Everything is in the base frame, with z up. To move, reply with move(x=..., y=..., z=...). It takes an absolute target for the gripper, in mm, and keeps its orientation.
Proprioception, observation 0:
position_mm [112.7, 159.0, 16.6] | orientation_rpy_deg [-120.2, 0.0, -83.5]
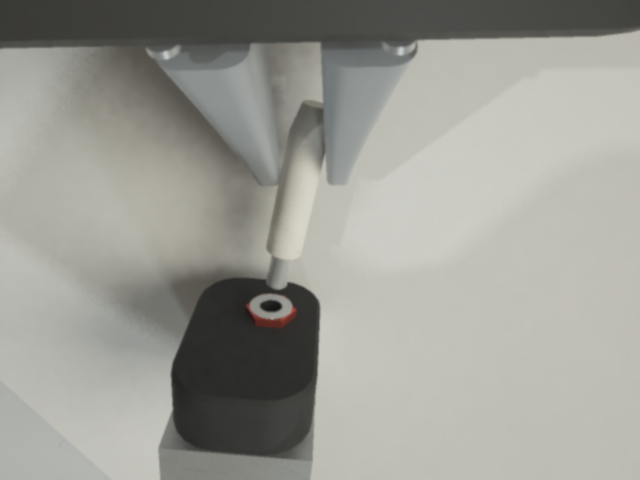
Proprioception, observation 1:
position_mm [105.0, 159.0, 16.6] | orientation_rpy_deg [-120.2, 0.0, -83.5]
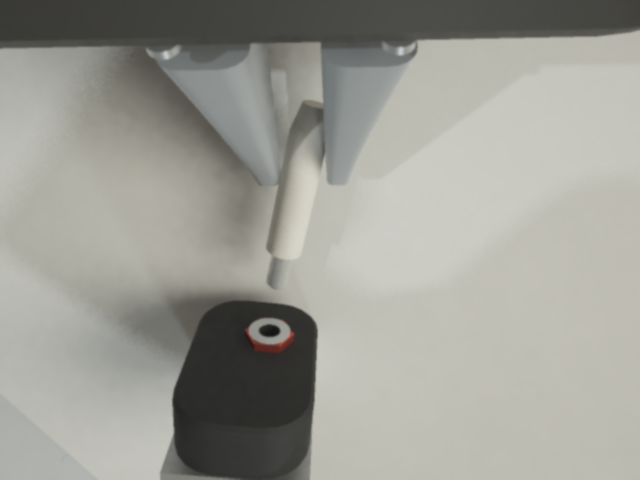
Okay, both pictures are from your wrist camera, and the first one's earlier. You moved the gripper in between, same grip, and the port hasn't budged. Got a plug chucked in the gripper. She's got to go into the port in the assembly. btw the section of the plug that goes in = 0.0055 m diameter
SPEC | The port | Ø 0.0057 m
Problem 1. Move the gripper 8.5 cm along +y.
move(x=105.0, y=244.0, z=16.6)
